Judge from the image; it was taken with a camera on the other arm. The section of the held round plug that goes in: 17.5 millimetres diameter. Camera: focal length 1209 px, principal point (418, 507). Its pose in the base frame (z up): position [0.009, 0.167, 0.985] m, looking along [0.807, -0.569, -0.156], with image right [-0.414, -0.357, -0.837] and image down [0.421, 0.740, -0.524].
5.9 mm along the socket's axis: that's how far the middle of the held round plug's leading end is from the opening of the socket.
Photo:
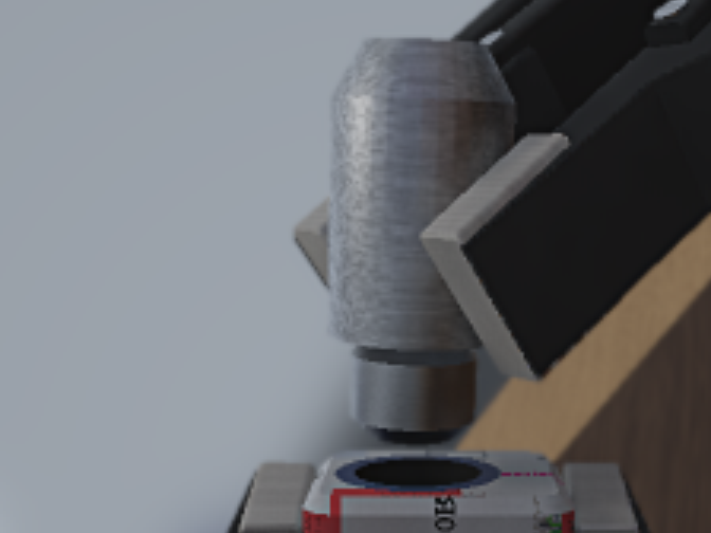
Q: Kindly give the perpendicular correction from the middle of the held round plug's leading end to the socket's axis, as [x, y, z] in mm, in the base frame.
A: [0.6, -1.4, -0.8]
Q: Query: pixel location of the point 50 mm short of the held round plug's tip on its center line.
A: (424, 54)
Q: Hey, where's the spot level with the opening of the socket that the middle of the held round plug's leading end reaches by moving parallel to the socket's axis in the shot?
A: (411, 474)
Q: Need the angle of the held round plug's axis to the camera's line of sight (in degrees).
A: 76°
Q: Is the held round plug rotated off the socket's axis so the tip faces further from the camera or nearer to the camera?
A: Further
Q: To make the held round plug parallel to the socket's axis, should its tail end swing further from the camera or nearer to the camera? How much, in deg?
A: Further, 3°
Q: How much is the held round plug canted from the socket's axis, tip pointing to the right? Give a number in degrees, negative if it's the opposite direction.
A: -2
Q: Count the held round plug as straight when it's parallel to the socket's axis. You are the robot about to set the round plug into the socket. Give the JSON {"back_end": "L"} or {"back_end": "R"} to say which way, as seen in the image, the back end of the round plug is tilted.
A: {"back_end": "R"}
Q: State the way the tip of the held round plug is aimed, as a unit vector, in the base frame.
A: [0.66, 0.55, -0.52]
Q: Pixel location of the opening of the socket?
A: (418, 472)
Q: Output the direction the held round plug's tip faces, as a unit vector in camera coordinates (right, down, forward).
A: [-0.04, 0.95, 0.30]
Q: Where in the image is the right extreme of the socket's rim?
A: (481, 472)
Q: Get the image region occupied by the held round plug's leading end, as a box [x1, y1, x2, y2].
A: [368, 423, 454, 445]
